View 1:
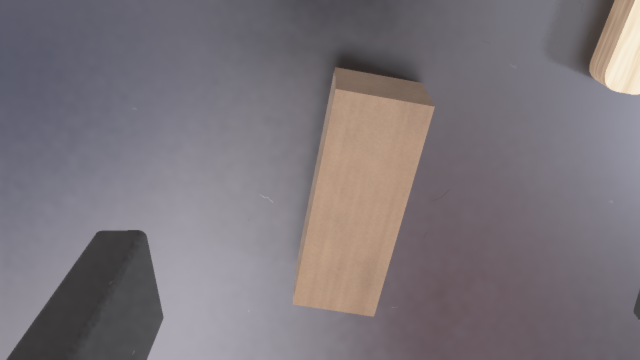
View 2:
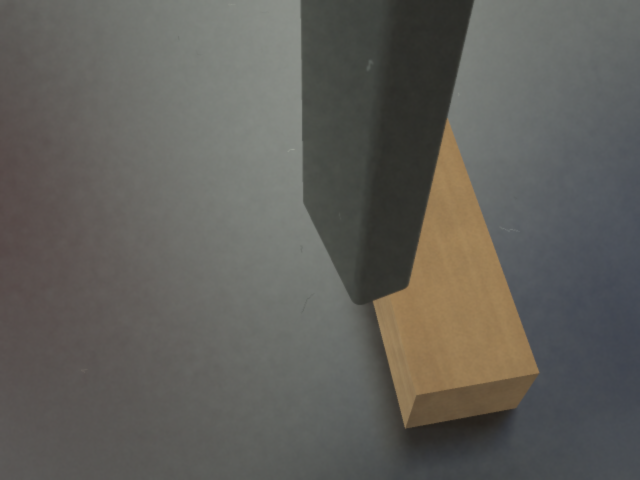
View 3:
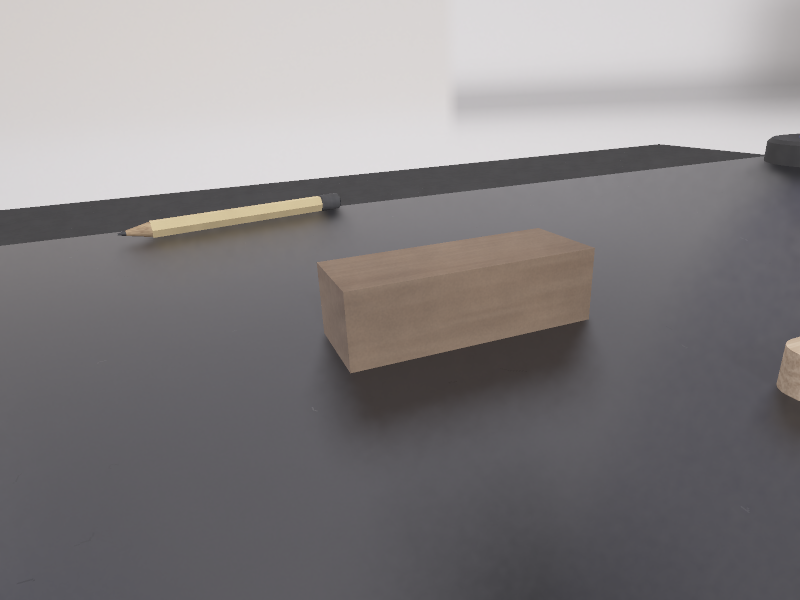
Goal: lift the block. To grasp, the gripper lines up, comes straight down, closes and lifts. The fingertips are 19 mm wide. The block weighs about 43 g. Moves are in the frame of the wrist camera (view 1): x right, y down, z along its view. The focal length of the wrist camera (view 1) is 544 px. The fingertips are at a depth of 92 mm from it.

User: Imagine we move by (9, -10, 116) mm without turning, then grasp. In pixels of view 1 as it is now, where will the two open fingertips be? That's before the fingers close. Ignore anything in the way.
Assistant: (271, 196) and (484, 192)

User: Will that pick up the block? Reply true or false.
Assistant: true

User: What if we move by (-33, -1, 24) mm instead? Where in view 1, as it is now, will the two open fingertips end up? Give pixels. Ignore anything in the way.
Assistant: (37, 251) and (416, 244)

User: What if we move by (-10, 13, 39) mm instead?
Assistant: (165, 298) and (503, 293)

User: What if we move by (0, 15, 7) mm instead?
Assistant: (169, 350) and (617, 344)
